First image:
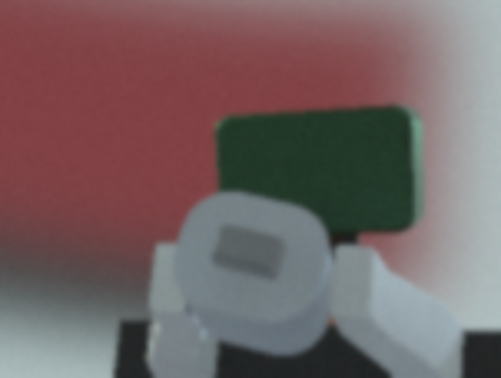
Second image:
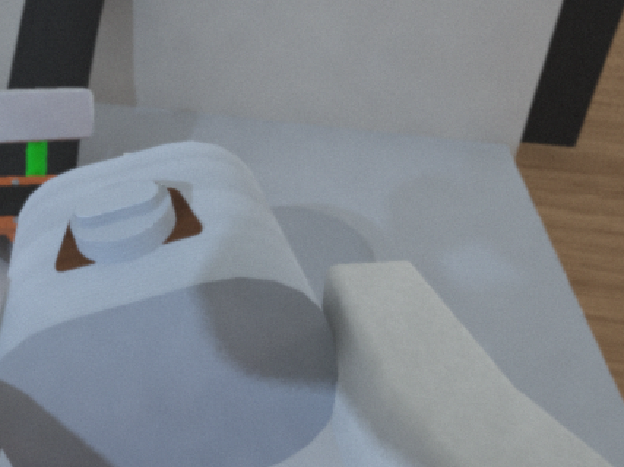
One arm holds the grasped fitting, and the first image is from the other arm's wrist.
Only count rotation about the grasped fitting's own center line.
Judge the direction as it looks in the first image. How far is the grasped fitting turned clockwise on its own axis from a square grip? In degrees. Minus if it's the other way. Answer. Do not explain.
12
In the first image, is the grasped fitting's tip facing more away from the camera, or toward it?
Toward
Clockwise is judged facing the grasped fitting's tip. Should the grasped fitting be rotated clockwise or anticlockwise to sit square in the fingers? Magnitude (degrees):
12° anticlockwise
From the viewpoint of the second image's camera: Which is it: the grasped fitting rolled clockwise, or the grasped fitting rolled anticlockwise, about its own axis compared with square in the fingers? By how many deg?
12° anticlockwise
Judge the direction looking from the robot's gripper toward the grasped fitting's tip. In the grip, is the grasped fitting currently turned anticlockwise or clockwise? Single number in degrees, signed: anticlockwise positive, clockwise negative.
12
